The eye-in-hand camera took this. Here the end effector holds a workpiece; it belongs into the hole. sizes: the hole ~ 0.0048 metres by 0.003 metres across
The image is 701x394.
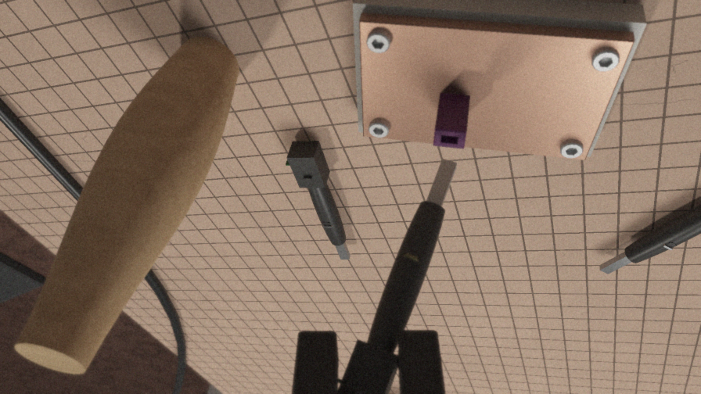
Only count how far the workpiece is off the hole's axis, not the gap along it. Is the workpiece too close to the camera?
No.
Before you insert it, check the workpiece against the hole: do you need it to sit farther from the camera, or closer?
Closer
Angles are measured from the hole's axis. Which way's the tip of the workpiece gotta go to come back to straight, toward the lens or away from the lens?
Away
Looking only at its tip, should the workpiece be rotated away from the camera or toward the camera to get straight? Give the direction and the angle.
Away from the camera, 15.4°
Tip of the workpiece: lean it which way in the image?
Left
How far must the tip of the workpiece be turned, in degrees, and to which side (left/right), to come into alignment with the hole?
12.2 degrees, left
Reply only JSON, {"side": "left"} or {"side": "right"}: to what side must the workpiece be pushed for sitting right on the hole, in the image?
{"side": "left"}
